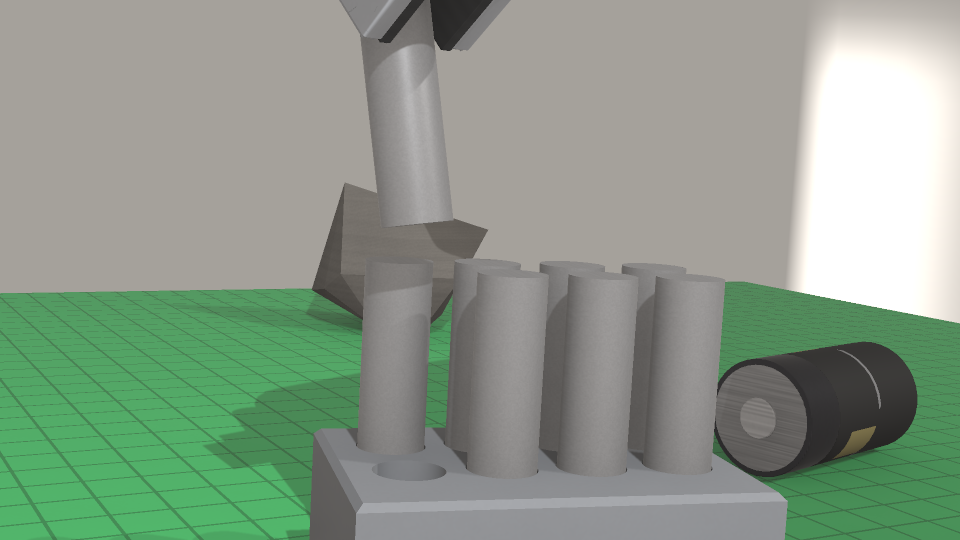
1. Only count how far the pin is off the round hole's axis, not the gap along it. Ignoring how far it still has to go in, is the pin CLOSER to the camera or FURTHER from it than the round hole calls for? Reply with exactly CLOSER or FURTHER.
FURTHER
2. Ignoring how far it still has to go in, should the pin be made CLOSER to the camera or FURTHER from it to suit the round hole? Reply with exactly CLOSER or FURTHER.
CLOSER
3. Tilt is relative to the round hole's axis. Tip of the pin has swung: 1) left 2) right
2
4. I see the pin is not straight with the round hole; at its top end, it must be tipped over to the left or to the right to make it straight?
It must be tipped to the right.
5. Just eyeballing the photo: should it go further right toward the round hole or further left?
It should go further right.
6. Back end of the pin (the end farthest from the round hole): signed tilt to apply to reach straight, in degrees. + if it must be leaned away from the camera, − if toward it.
-5°
